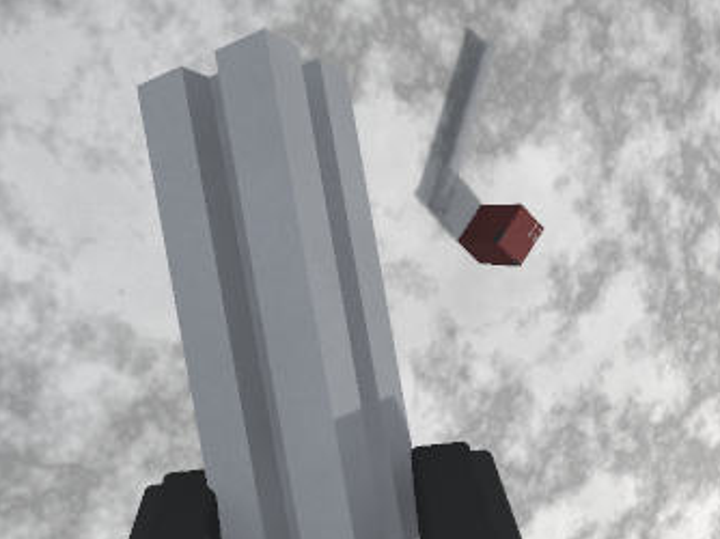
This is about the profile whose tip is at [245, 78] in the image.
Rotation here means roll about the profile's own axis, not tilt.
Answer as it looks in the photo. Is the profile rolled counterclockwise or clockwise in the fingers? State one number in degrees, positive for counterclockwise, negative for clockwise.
28

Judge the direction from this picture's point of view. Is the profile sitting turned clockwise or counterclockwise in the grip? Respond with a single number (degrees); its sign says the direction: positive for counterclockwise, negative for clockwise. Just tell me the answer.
28

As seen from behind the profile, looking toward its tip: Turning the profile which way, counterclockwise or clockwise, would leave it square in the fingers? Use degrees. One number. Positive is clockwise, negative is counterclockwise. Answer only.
28

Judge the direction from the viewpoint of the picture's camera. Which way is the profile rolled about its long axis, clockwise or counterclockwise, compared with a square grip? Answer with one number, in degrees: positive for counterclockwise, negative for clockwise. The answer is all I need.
28
